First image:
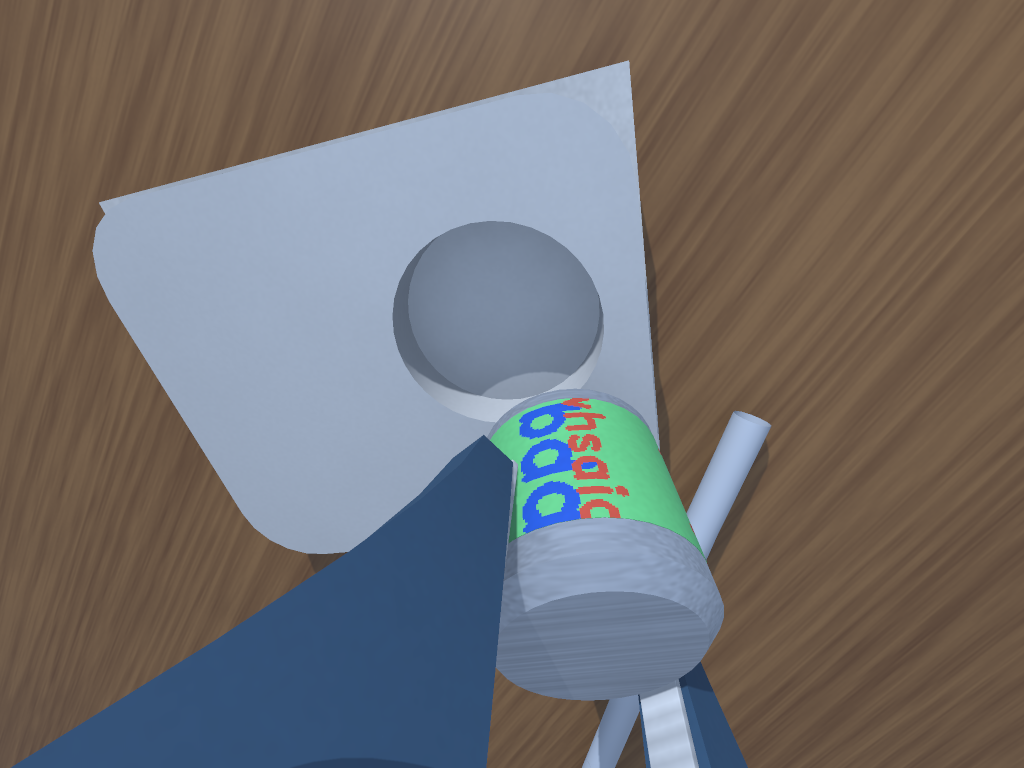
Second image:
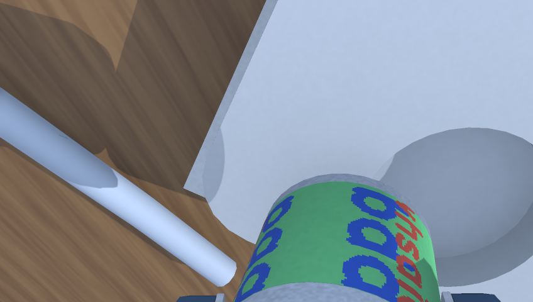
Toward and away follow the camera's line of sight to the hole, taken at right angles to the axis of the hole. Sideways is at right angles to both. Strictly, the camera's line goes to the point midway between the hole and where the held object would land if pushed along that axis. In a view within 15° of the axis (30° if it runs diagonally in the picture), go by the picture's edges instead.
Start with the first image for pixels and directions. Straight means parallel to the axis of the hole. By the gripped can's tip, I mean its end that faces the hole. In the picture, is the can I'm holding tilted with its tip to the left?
Yes
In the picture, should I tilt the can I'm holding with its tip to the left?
No
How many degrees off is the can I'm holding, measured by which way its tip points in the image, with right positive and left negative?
-6.1°
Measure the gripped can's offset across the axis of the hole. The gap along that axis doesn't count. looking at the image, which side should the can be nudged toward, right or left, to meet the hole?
left
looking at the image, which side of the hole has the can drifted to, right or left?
right
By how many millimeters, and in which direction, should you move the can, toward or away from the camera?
13 mm toward the camera
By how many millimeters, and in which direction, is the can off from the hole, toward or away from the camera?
13 mm away from the camera
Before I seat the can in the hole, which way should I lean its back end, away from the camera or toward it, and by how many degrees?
Toward the camera, by 5.6 degrees.
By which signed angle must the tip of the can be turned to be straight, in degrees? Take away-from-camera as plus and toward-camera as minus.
+5.6°
